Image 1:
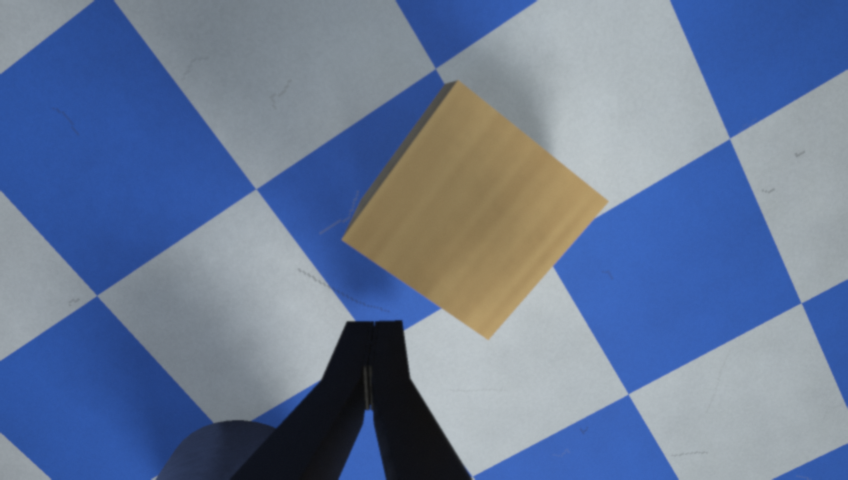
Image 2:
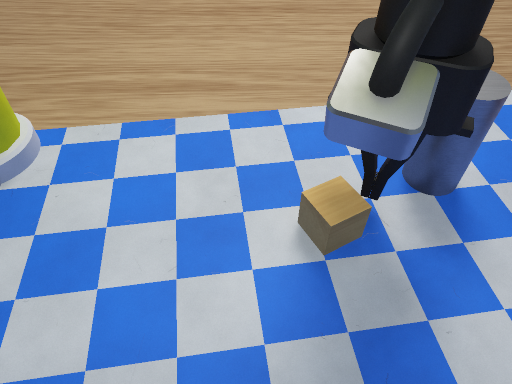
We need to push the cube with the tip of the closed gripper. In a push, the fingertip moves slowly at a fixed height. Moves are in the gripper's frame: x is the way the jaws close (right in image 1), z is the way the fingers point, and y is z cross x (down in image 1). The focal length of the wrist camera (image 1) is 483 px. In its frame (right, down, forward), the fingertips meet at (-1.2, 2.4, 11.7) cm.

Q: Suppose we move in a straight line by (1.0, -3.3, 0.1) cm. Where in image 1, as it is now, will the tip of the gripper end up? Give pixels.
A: (414, 206)

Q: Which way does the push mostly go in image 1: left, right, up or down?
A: up

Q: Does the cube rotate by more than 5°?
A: Yes.

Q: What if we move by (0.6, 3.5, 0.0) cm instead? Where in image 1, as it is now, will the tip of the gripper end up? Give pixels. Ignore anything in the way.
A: (403, 456)
